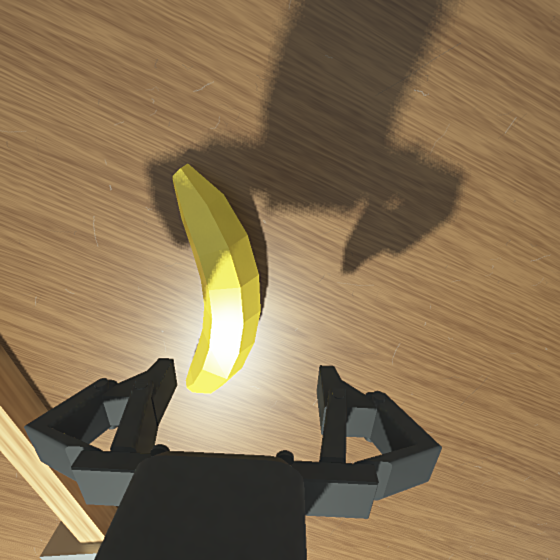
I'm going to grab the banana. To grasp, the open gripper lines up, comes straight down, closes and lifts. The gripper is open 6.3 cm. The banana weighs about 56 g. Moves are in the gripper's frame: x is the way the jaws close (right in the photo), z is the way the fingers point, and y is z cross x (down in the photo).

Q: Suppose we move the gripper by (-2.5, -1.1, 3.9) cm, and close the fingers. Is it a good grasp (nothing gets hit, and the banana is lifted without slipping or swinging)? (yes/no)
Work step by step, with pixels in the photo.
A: Open fingertips: (152, 304) and (267, 309)
Their height above the table: 0.8 cm
Way in: clear.
The fingers overlap it by 1.8 cm from their tips.
Width at the pads: 3.0 cm
Once gripped, the pads press on it about 5° from head-on.
Weight: about 56 g
Center of mass: (221, 306), 0.6 cm horizontally from the middle of where it's gripped
The pads can hold that.
Answer: yes

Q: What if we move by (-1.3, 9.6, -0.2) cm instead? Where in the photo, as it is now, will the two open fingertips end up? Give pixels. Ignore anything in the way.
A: (171, 501) and (280, 507)

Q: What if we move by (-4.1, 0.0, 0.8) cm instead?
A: (93, 357) and (228, 363)

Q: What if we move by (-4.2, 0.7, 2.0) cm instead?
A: (109, 351) and (231, 357)

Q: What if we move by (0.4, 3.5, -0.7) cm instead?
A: (186, 440) and (320, 446)

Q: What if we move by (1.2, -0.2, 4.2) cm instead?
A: (222, 318) and (333, 322)

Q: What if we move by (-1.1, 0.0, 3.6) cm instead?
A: (178, 324) and (292, 329)

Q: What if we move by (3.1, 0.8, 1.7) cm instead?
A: (250, 363) and (375, 369)
